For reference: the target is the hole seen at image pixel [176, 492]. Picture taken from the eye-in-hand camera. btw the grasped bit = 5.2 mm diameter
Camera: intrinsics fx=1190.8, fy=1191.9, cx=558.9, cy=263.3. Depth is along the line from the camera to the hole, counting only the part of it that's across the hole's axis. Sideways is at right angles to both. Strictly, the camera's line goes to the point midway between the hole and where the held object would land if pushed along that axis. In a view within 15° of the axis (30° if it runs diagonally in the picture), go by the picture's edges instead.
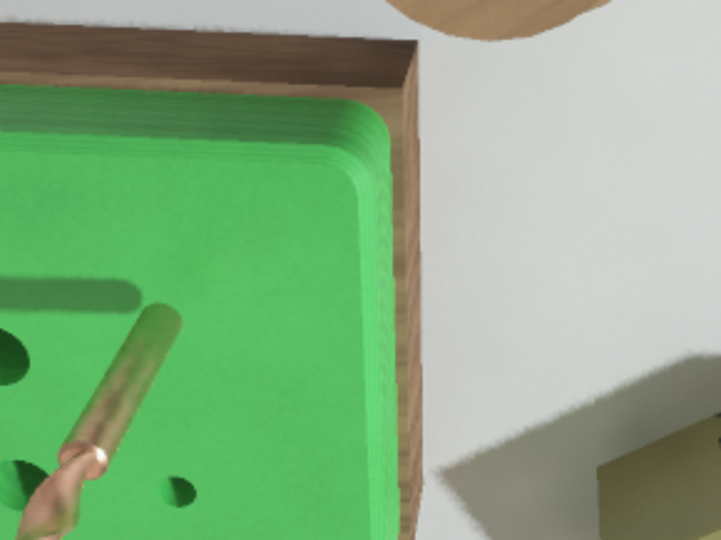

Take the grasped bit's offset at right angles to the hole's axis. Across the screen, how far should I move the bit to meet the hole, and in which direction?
11.6 mm to the right
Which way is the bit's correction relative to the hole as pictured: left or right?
Right
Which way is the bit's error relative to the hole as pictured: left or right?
Left
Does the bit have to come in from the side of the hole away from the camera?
No
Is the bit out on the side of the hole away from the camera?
No
